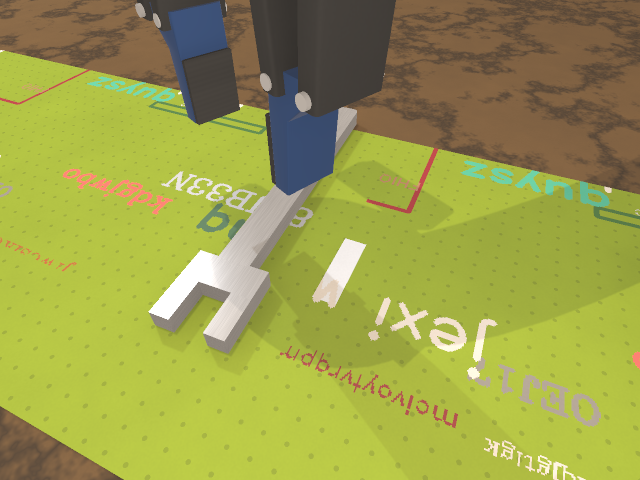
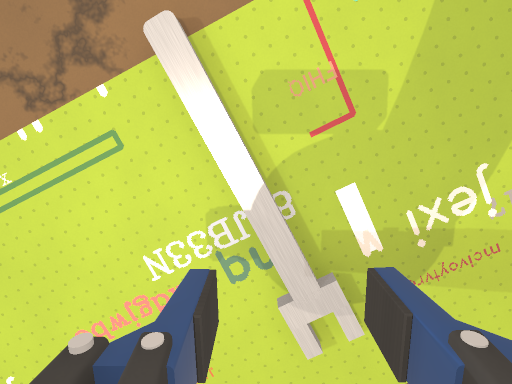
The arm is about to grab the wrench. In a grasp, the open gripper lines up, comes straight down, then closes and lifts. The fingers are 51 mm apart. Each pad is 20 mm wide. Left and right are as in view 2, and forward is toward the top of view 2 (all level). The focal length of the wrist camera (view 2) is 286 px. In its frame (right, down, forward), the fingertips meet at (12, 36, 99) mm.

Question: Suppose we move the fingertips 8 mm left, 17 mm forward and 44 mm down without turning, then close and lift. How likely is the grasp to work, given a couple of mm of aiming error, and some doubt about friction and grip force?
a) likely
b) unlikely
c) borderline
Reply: a

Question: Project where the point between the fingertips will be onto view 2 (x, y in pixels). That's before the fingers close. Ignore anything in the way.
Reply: (266, 214)

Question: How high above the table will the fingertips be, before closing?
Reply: 6 mm
